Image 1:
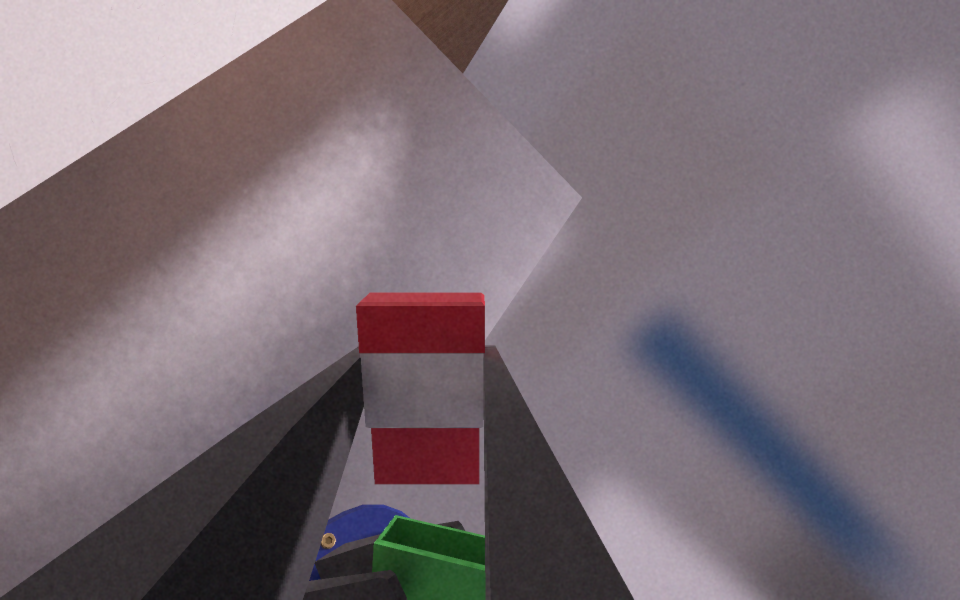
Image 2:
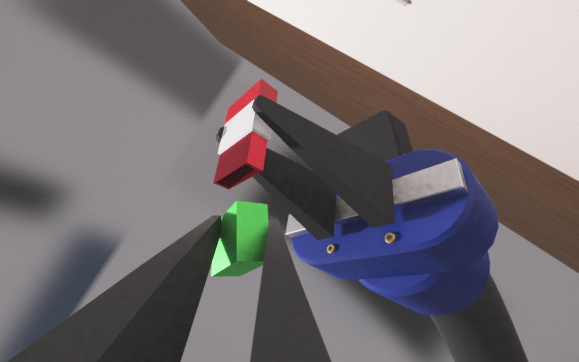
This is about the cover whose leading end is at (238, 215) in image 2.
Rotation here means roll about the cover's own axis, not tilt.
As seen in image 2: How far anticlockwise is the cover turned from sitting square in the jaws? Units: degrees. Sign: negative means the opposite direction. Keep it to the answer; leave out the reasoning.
-27
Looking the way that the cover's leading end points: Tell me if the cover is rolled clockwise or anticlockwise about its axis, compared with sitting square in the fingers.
Clockwise
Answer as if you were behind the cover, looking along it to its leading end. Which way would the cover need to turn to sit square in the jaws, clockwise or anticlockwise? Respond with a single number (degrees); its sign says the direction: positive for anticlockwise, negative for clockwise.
+27
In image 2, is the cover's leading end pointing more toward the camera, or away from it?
Away
